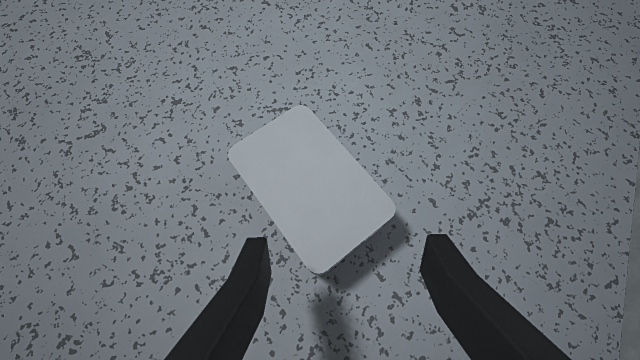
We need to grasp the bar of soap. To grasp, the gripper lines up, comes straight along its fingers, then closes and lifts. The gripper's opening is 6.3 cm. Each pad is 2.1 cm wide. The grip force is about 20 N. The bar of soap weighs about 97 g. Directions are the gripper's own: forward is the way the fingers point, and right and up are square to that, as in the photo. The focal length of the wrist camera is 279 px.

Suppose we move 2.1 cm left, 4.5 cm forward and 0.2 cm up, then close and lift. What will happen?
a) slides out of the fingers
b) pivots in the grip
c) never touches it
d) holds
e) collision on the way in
e

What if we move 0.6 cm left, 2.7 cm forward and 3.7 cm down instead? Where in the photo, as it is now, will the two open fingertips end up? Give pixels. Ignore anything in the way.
(272, 271) and (385, 269)

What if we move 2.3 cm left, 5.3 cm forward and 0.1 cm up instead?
(242, 189) and (352, 187)
